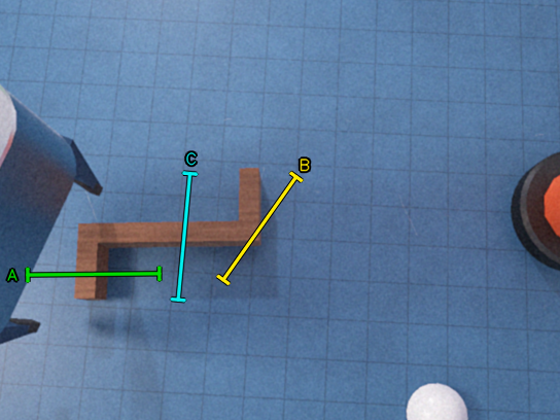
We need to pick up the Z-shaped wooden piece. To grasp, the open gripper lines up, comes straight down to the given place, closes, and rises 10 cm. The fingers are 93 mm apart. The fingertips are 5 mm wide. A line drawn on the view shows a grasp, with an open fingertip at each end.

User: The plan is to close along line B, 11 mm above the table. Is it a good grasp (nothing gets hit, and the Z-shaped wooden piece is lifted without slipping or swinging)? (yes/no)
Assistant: no
